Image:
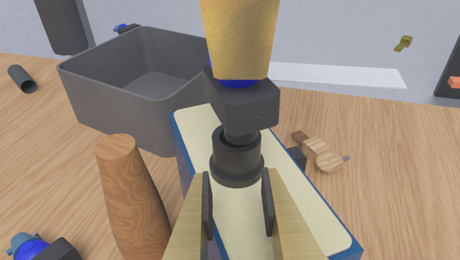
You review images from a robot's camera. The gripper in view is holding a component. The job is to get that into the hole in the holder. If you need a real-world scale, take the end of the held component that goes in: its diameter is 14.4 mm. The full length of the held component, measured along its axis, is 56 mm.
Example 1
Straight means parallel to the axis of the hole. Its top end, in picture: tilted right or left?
left
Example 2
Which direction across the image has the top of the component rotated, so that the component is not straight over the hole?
Left
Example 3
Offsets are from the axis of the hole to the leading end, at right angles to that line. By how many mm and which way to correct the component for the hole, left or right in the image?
2 mm left
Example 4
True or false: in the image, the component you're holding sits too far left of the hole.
False
